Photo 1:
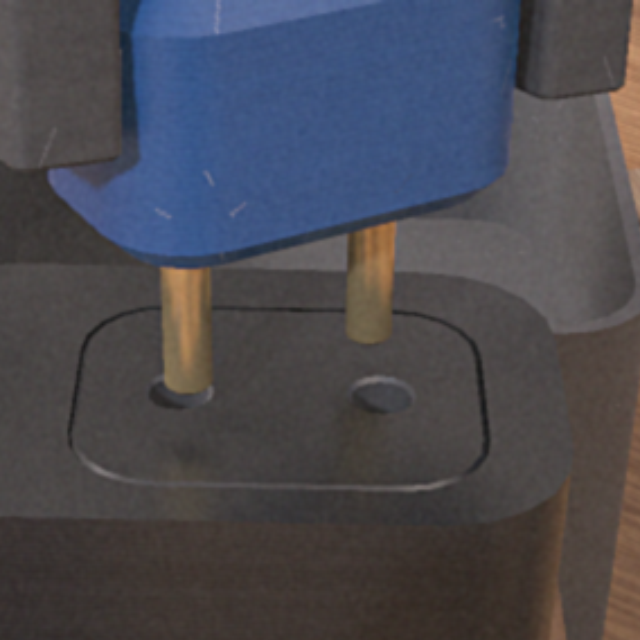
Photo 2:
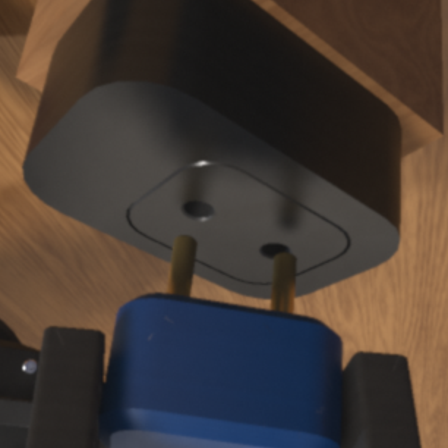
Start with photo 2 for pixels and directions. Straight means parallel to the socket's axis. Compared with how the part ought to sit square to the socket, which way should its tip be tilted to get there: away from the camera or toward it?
Toward it
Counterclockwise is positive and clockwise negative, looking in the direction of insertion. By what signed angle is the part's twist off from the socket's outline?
+30°
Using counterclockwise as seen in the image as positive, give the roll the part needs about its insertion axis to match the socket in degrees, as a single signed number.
-30
